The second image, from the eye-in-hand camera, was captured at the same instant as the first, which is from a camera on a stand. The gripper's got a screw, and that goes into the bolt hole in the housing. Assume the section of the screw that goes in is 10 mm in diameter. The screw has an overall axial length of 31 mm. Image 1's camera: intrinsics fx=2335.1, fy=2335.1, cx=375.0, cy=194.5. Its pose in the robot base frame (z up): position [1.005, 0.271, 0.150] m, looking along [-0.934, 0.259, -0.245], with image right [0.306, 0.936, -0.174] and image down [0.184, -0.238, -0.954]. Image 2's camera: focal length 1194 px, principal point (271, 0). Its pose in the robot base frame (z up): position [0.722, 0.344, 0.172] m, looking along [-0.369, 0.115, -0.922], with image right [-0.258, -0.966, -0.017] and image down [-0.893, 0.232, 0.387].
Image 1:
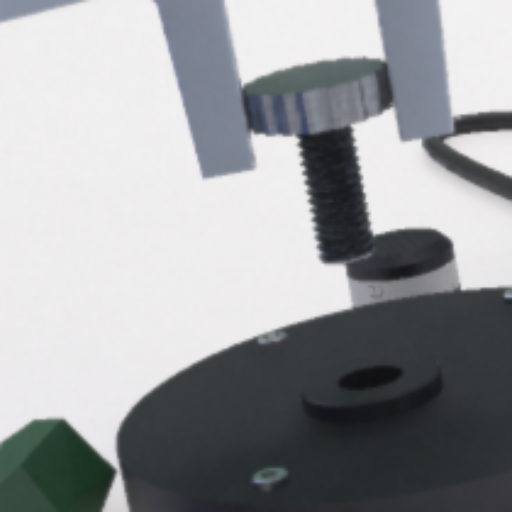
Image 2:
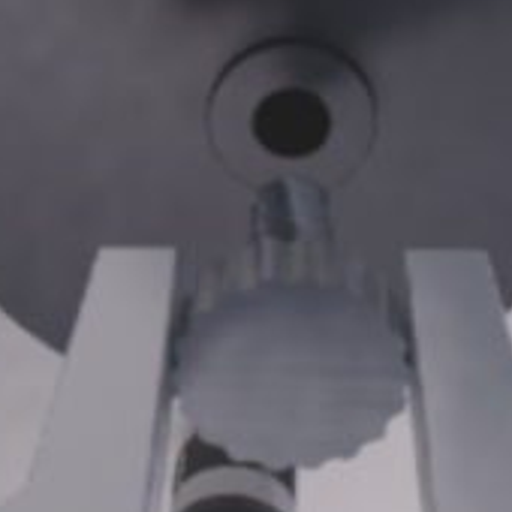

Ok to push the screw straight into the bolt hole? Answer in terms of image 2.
Yes. It's lined up and straight, so guide it straight in.
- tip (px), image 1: (347, 256)
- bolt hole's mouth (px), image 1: (370, 377)
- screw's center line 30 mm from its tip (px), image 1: (314, 80)
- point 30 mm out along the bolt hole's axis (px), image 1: (338, 207)
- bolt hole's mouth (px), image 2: (291, 123)
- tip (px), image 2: (291, 207)
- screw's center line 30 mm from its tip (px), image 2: (291, 371)
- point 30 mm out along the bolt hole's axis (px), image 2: (291, 248)
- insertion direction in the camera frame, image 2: [0.02, -0.39, 0.92]
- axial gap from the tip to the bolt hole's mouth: 21.6 mm
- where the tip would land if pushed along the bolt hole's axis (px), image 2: (291, 122)
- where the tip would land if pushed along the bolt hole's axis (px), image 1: (370, 378)

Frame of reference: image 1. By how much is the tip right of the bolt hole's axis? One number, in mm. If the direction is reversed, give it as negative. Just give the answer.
0.0
